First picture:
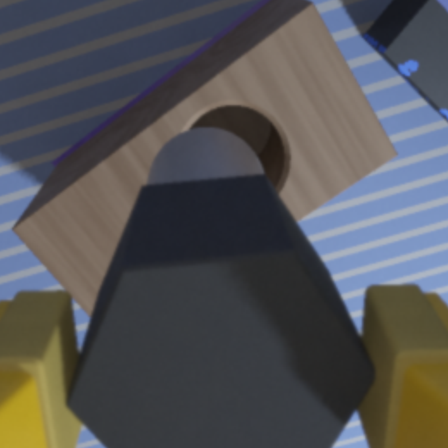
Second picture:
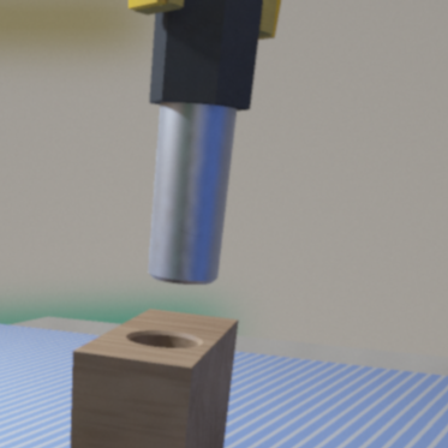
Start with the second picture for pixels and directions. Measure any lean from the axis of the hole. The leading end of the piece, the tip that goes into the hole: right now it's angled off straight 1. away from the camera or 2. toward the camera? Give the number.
1
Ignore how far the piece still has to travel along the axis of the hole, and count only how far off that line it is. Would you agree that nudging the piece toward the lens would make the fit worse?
No
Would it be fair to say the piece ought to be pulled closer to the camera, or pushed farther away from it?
pulled
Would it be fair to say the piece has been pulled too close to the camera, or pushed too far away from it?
pushed
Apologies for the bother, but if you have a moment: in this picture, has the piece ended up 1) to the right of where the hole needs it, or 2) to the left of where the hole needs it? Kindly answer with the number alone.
1
